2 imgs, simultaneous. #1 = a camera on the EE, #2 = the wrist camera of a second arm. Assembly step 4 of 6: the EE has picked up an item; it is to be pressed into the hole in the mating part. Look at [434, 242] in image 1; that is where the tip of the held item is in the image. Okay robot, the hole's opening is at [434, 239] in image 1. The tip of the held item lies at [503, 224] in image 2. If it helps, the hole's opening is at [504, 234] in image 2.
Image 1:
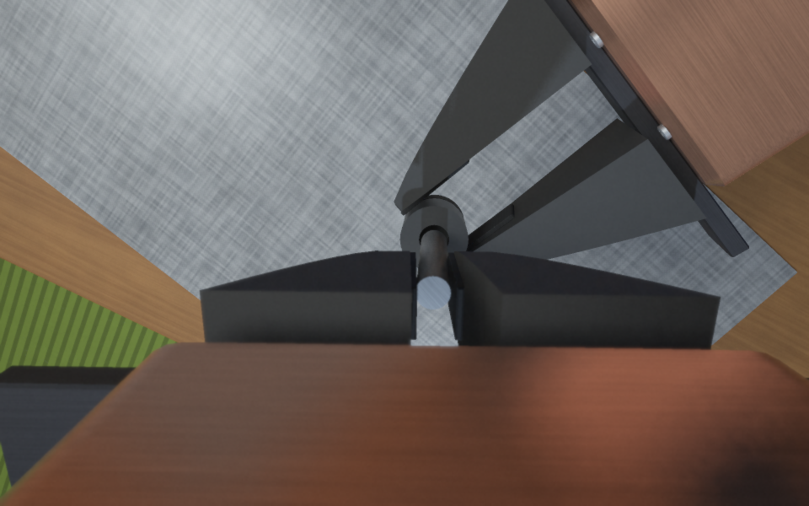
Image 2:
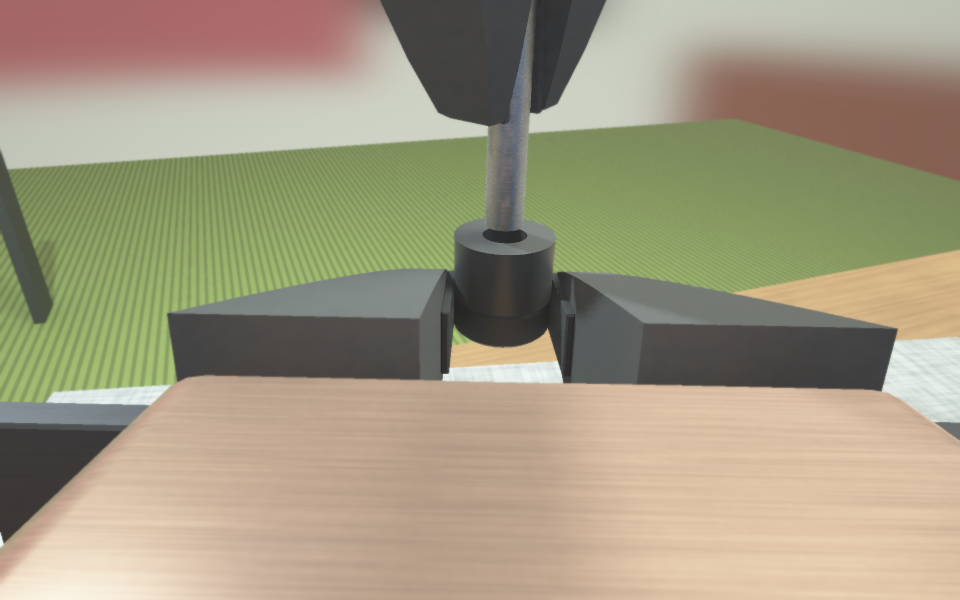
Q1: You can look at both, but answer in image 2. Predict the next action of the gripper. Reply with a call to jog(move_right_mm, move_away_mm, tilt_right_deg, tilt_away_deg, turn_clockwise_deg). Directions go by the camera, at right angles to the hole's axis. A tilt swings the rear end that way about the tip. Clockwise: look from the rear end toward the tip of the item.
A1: jog(0.4, -0.3, 0, 0, 0)
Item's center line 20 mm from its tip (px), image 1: [433, 259]
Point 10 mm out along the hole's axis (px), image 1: [434, 247]
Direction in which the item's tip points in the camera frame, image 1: [0.08, -0.28, 0.96]
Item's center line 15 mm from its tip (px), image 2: [506, 159]
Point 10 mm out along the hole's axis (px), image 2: [506, 192]
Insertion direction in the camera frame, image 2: [-0.02, 0.88, 0.47]
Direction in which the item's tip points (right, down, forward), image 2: [-0.02, 0.88, 0.47]
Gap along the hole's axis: 2 mm
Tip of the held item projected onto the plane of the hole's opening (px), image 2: [503, 234]
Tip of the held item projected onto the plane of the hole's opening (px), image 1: [434, 240]

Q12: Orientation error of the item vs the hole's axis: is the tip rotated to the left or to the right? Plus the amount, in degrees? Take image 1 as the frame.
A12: 0°

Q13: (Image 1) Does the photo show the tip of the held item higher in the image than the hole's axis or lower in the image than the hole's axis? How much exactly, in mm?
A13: 0 mm
